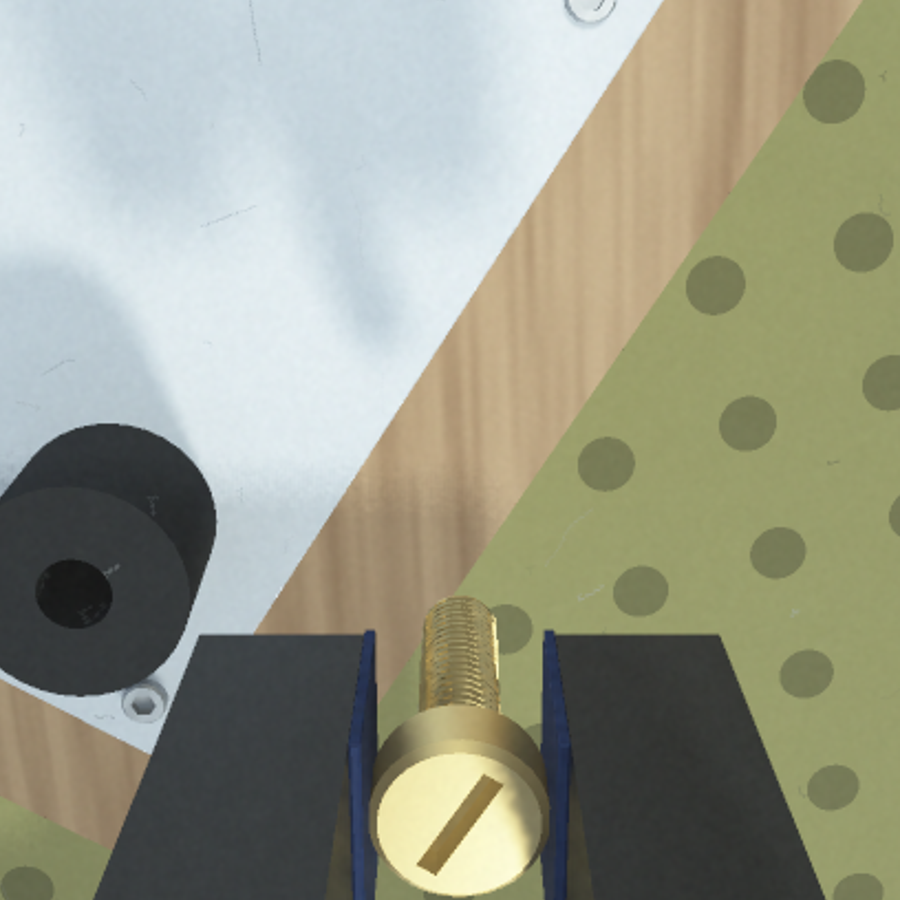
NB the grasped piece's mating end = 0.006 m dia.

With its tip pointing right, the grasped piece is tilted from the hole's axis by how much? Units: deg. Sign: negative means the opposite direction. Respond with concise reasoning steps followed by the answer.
Tip at [459, 626]
20 mm back along its center line: [459, 765]
If it were straight, that would be at [471, 764]
The difference has a component of 11.2 px left
At about 14.84 px/mm, that's 11.2 / 14.84 = 0.8 mm
Its tail end leans asin(0.8 / 20) = 2° that way, so its tip points right
So: 2
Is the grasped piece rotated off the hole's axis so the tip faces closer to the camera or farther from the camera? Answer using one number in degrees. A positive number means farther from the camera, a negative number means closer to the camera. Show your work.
Tip at [459, 626]
20 mm back along its center line: [459, 765]
If it were straight, that would be at [471, 764]
The difference has a component of 3.2 px farther from the camera
At about 13.3 px/mm, that's 3.2 / 13.3 = 0.2 mm
Its tail end leans asin(0.2 / 20) = 1° that way, so its tip points closer to the camera
So: -1
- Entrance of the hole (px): [73, 594]
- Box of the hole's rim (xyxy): [35, 559, 112, 628]
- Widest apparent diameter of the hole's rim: 78 px
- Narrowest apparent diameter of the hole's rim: 68 px
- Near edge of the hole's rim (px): [80, 560]
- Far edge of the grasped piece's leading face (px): [450, 658]
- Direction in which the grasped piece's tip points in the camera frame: [0.00, -0.31, 0.95]
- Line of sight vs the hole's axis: 29 degrees
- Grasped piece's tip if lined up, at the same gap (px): [61, 616]
